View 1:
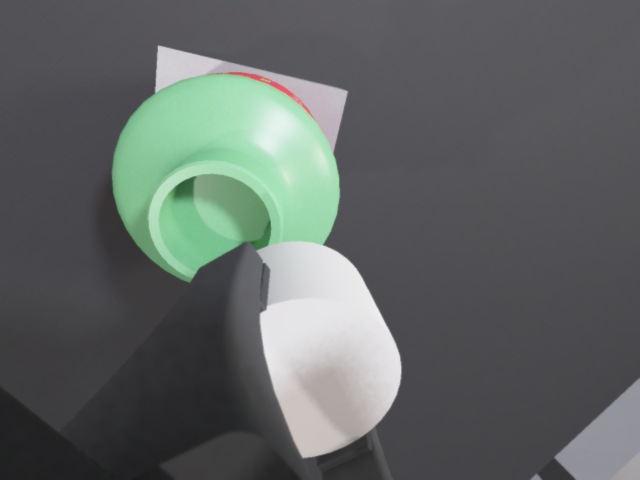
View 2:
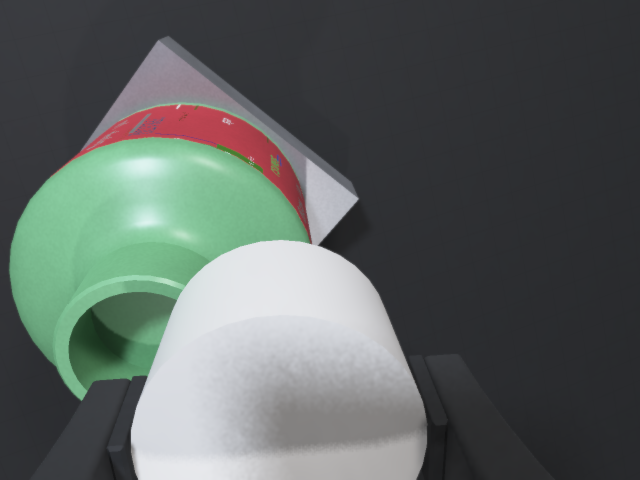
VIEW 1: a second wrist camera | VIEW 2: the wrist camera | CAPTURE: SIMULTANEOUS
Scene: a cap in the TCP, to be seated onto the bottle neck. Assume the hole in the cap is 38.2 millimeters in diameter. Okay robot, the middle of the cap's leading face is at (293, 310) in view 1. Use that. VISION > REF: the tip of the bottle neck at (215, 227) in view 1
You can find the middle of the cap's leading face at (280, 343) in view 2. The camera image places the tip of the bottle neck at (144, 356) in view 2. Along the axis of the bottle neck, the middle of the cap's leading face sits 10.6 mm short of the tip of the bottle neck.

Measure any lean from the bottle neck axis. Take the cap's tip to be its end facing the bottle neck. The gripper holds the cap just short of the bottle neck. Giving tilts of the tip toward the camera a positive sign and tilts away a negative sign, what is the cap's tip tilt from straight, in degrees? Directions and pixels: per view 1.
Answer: -2.5°

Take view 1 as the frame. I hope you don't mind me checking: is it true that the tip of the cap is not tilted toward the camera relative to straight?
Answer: Yes

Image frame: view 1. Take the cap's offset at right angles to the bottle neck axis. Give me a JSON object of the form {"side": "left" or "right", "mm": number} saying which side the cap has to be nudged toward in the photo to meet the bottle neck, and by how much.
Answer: {"side": "left", "mm": 24}

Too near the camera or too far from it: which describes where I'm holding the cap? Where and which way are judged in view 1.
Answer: Too far from it.

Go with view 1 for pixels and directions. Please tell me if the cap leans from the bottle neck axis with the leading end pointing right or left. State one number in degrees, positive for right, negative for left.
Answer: -2.5

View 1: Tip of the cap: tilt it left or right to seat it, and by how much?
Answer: Right by 2.5°
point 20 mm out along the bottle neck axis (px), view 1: (202, 261)
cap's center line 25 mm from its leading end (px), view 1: (302, 373)
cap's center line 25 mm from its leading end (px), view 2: (281, 429)
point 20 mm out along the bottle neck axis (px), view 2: (121, 422)
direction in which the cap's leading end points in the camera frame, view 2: [-0.07, -0.33, 0.94]
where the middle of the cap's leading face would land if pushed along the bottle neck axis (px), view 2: (279, 314)
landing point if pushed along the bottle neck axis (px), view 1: (292, 290)

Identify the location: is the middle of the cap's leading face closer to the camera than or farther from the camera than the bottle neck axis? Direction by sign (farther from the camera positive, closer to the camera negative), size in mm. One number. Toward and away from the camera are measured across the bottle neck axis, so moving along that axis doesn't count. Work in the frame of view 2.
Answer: -14

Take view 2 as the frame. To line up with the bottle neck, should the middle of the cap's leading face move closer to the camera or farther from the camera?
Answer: farther
